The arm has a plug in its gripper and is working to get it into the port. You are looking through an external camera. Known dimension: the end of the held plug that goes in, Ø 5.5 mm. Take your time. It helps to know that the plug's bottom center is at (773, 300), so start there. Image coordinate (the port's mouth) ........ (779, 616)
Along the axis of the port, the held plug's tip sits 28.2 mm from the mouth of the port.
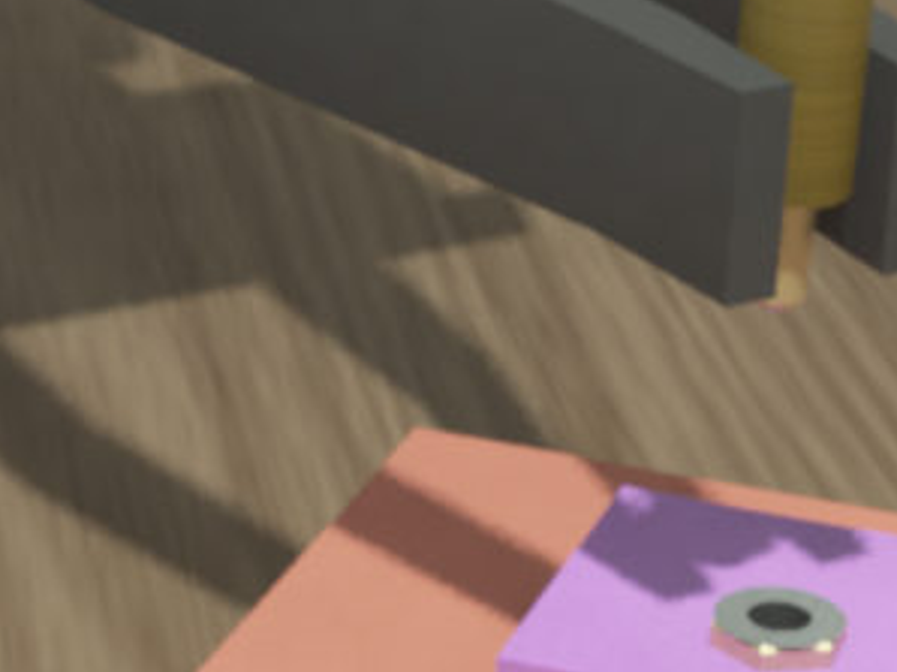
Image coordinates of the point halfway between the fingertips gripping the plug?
(838, 181)
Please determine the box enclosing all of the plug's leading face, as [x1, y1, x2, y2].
[751, 291, 795, 309]
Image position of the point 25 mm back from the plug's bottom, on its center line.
(804, 29)
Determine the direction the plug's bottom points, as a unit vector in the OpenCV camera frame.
[-0.08, 0.97, 0.25]
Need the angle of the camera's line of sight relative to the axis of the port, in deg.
64 degrees
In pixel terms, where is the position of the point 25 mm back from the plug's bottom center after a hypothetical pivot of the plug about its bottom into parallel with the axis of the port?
(788, 24)
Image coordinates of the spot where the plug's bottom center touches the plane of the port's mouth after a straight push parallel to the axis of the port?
(757, 600)
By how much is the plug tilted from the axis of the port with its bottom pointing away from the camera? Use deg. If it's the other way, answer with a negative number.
2
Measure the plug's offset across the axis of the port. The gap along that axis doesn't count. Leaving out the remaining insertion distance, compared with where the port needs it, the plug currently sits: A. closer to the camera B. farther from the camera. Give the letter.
B
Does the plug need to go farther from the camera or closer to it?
Closer to the camera, by 3 mm.
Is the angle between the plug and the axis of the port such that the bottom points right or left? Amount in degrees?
Left, 3 degrees
